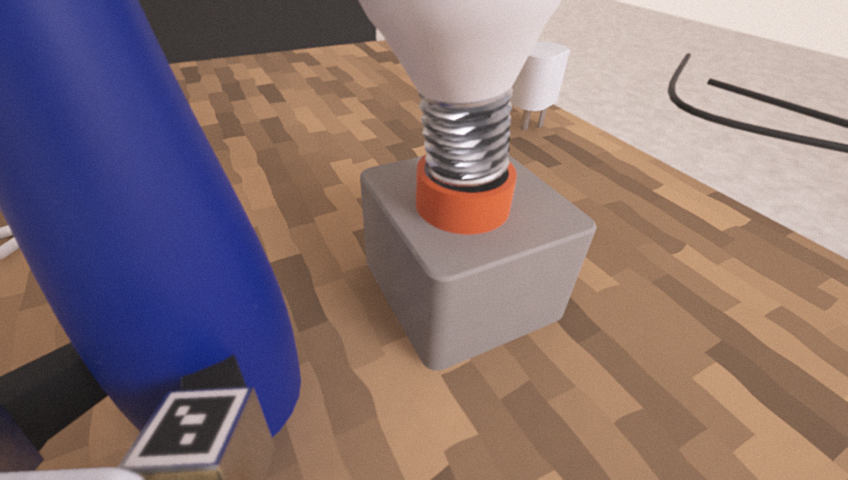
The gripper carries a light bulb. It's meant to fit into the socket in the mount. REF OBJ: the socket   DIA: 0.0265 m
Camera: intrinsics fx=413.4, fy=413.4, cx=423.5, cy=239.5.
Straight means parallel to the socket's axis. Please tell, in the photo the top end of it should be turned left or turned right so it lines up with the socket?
right

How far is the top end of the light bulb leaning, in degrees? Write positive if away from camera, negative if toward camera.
-3°

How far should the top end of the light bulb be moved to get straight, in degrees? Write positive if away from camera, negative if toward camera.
+3°

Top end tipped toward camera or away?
toward
